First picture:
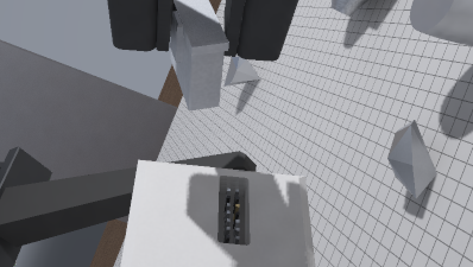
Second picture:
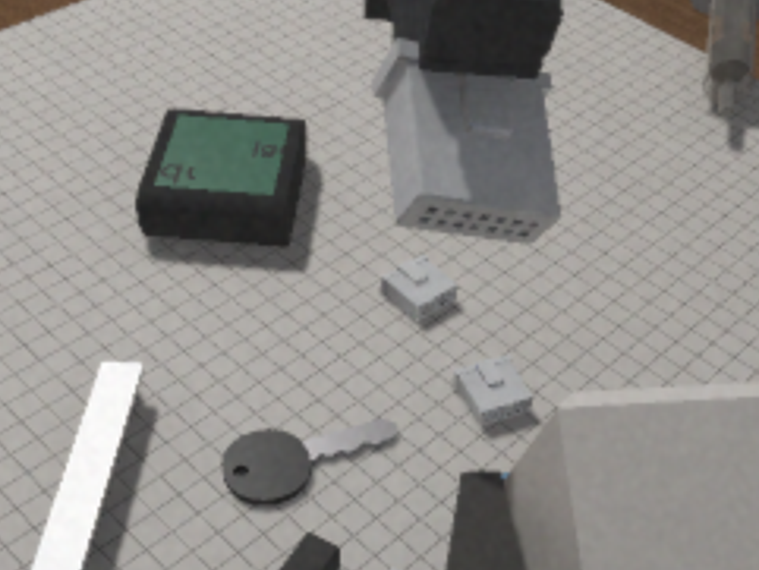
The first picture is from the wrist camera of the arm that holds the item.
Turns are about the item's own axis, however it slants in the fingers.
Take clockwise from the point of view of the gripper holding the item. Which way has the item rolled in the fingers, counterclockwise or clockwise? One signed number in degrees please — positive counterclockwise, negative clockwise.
17
